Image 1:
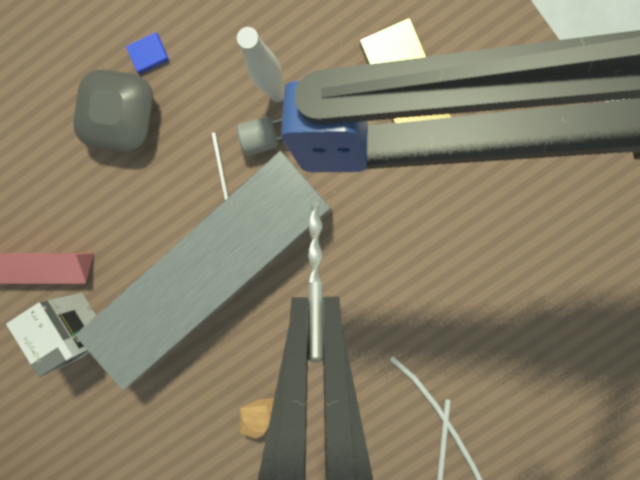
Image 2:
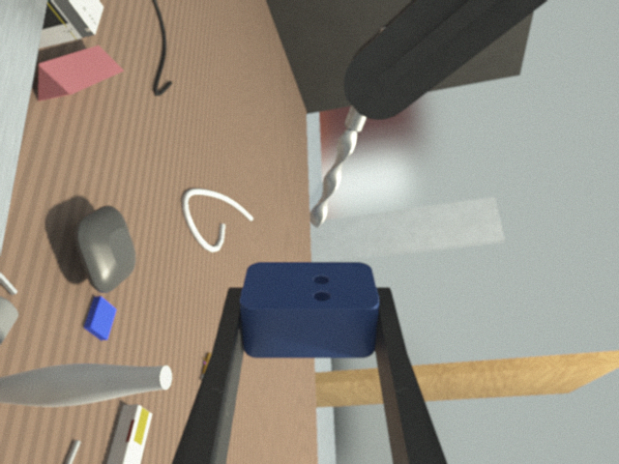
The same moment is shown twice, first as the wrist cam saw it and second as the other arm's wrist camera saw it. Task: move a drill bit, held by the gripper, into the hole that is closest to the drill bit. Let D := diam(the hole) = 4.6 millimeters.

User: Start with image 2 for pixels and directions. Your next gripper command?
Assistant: Tilt the drill bit's rear end 18.4° left and 6.0° to the far side, pivoting on its leading end. Shift the drill bit 2.1 mm right and 0.6 mm to the near side. Then slide it straight in.
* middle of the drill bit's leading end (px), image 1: [315, 204]
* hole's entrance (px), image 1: [318, 150]
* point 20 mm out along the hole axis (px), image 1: [315, 208]
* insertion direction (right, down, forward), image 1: [0.05, -0.98, 0.18]
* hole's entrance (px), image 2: [321, 279]
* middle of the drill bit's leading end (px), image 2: [314, 223]
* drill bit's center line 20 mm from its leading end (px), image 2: [339, 160]
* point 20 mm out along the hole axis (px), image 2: [322, 217]
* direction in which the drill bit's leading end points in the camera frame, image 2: [-0.31, 0.79, 0.52]
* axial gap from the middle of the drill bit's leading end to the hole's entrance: 18.0 mm
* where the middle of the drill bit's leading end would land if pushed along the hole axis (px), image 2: [314, 278]
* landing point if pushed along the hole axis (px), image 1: [318, 153]
